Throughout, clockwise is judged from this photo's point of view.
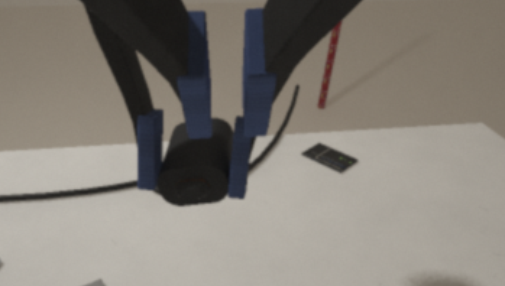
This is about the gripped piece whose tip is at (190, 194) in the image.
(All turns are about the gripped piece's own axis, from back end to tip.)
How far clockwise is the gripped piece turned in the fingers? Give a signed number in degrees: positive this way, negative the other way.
-15
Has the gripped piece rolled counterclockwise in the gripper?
Yes
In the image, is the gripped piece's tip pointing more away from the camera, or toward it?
Toward
